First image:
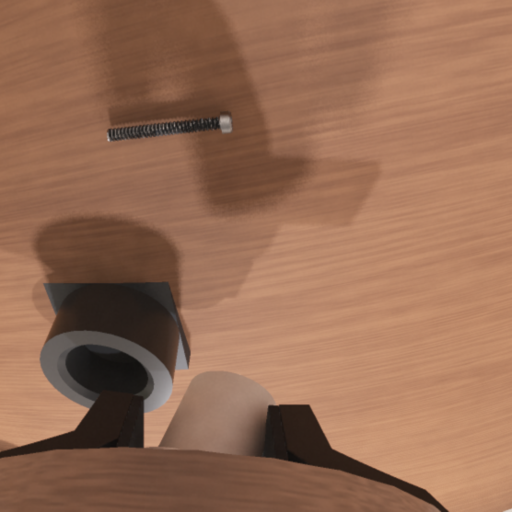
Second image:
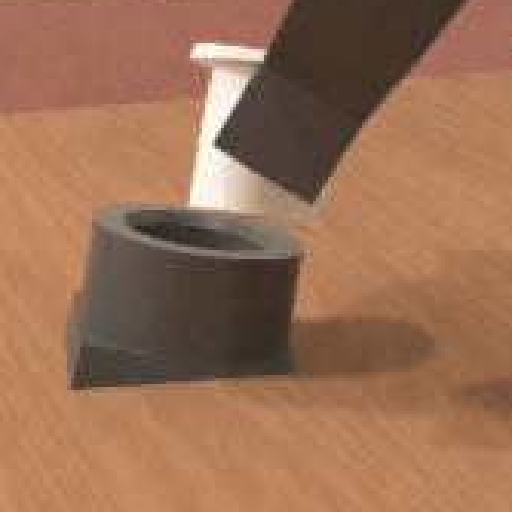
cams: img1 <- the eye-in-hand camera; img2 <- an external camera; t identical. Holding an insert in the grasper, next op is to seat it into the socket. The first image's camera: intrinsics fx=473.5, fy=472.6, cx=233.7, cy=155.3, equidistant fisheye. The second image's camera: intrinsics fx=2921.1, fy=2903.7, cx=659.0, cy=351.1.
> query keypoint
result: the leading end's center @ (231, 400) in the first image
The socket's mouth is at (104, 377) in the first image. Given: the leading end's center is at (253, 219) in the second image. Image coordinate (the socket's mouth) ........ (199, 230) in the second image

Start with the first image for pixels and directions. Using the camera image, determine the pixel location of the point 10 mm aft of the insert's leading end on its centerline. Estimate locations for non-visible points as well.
(219, 430)

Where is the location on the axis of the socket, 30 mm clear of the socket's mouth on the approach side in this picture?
(81, 464)

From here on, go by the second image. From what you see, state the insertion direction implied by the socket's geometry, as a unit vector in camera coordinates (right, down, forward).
[-0.19, 0.95, 0.23]

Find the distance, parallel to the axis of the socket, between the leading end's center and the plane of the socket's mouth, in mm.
12.0 mm

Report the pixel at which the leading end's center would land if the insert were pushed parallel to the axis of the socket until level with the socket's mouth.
(243, 283)

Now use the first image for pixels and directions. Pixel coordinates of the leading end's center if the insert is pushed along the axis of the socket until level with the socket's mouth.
(232, 365)

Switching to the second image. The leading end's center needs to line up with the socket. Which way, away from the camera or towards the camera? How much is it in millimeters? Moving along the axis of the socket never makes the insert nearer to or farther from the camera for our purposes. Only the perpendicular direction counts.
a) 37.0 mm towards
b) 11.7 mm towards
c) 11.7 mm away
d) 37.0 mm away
d

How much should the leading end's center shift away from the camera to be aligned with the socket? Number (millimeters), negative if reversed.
37.0

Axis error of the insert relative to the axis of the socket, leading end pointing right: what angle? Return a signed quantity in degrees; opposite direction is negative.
-1

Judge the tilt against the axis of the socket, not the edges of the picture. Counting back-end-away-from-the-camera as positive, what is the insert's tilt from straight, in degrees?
16 degrees

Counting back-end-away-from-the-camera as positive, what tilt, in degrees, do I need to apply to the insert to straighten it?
-16 degrees

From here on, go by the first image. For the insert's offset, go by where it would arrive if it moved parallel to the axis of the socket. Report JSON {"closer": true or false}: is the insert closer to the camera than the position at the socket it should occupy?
{"closer": true}
